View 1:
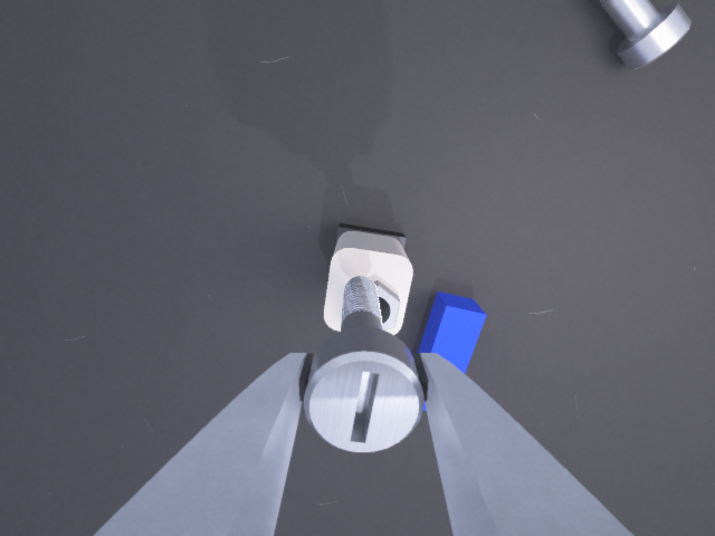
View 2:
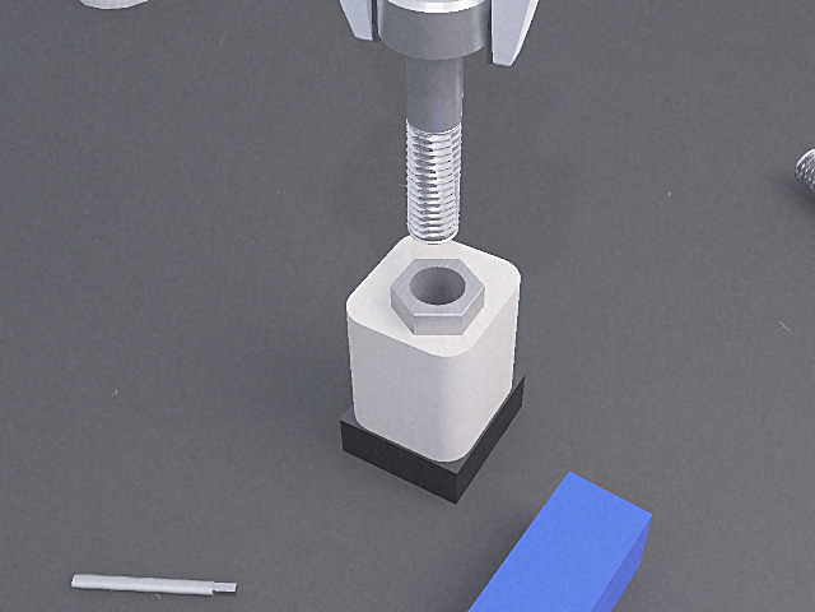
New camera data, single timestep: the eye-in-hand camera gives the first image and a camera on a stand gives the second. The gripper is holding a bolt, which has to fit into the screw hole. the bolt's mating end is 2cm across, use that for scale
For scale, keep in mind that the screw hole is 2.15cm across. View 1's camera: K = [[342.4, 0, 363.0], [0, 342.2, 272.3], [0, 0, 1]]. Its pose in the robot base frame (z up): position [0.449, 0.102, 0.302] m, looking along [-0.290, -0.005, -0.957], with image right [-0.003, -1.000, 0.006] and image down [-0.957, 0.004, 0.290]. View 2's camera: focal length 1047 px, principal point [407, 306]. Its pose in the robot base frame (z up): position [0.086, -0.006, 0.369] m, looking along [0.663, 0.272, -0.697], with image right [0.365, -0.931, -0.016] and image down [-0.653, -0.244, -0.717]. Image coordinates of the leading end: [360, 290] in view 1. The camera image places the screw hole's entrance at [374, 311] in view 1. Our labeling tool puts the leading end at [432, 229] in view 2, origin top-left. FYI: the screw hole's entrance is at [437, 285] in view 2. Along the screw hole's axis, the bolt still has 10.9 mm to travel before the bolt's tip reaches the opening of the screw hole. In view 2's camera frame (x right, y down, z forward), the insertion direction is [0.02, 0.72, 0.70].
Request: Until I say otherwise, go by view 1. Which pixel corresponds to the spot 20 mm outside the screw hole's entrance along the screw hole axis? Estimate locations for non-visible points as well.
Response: [375, 324]

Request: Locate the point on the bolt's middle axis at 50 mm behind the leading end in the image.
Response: [361, 327]

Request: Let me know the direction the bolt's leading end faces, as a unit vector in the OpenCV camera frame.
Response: [-0.02, -0.30, 0.95]

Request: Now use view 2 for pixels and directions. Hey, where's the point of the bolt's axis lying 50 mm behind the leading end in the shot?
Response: [434, 122]

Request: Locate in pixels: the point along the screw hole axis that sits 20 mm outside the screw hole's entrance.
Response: [437, 245]

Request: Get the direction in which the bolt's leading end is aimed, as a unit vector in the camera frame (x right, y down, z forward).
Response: [0.01, 0.71, 0.71]

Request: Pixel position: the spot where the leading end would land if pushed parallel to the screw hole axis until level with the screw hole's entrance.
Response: [432, 250]

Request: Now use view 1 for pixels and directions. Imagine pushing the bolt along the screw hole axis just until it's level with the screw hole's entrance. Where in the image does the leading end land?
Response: [360, 284]

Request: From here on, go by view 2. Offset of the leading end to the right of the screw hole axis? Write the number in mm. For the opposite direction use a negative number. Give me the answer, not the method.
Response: -2

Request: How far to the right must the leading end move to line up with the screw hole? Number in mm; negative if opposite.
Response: 2

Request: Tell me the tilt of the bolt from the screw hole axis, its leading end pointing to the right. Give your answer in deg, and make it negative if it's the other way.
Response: -1

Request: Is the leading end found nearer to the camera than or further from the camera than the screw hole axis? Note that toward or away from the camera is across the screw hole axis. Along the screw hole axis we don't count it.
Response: Further

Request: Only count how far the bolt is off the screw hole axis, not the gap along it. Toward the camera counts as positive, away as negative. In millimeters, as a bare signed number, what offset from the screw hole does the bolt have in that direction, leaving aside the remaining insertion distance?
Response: -20

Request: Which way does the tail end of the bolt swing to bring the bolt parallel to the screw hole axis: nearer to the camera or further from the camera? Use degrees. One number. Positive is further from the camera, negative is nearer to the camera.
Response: 1

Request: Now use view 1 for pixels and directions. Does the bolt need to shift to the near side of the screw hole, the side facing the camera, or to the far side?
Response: far

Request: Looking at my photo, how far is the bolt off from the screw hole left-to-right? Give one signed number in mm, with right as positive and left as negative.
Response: -8 mm

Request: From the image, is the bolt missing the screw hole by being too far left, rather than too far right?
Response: Yes
